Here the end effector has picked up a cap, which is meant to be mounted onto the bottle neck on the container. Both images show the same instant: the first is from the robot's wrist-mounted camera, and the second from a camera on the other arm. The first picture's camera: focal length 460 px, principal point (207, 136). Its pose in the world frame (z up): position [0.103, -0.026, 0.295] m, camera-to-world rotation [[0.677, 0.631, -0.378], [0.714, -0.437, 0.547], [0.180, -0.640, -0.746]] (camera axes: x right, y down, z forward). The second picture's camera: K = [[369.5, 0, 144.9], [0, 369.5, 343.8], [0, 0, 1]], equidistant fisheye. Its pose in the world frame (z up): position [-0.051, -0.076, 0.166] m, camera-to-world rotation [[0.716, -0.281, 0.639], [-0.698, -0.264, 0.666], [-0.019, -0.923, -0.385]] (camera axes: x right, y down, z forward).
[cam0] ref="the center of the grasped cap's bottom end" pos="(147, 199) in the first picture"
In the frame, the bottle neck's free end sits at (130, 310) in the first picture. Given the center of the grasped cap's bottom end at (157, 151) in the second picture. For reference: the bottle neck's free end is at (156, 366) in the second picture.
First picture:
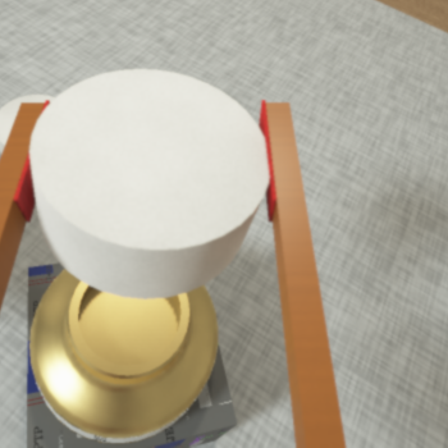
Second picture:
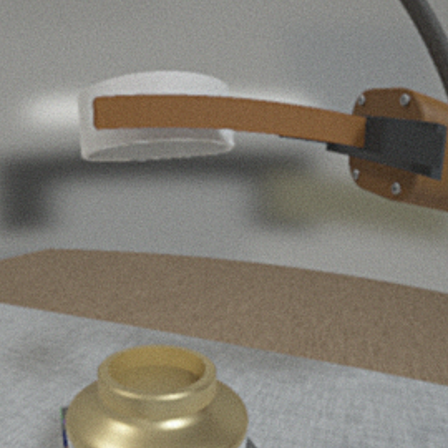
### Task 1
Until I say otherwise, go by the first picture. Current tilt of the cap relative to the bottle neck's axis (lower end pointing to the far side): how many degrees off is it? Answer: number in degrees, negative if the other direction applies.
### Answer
-3

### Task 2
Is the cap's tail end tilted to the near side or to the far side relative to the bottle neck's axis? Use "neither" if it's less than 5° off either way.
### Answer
neither

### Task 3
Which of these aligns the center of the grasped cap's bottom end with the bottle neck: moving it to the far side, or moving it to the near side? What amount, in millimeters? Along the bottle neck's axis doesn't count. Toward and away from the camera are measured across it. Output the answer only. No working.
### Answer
1 mm to the far side

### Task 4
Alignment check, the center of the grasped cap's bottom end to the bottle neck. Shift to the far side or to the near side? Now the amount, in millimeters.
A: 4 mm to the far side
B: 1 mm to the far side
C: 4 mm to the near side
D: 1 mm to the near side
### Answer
B
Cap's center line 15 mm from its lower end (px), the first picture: (152, 165)
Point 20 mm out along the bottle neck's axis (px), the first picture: (133, 292)
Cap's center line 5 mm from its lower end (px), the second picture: (156, 139)
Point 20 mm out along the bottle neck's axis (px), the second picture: (156, 323)
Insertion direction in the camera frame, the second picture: [0.02, 0.92, 0.38]
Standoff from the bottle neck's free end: 90 mm
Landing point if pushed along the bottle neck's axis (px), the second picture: (159, 366)
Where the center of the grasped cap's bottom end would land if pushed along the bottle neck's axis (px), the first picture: (129, 313)

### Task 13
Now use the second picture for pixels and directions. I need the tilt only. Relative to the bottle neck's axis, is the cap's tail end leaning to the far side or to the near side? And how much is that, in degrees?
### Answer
0°
